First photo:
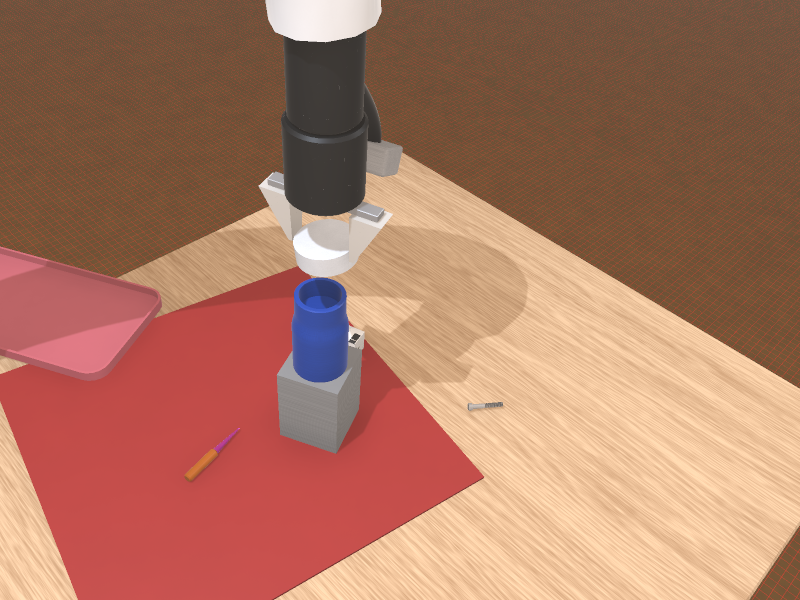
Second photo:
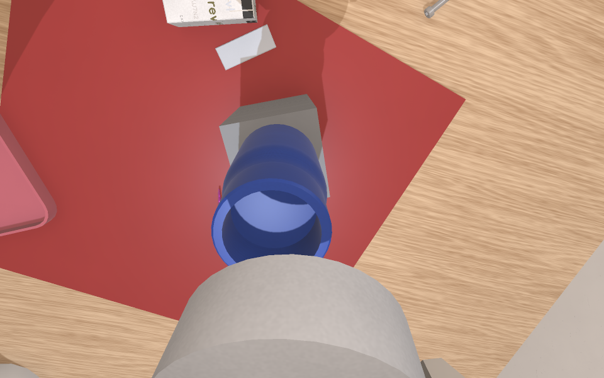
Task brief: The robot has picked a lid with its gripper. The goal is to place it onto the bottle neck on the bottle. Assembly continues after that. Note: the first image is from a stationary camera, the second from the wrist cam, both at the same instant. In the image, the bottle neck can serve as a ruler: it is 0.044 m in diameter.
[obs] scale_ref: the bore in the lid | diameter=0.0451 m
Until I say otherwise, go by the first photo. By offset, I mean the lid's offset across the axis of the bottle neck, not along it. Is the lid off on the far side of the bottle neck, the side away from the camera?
No

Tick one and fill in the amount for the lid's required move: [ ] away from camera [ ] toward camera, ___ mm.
Away from camera, 4 mm

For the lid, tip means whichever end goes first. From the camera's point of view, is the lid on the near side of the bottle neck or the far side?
The near side.

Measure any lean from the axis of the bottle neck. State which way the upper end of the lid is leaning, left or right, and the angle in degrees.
Left, 7 degrees

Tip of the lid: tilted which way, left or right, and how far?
7° to the right

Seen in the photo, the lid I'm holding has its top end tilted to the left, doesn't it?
Yes

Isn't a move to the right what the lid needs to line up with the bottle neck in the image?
No

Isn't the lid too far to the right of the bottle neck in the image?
Yes

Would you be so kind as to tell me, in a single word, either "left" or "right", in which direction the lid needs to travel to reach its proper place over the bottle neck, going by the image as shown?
left
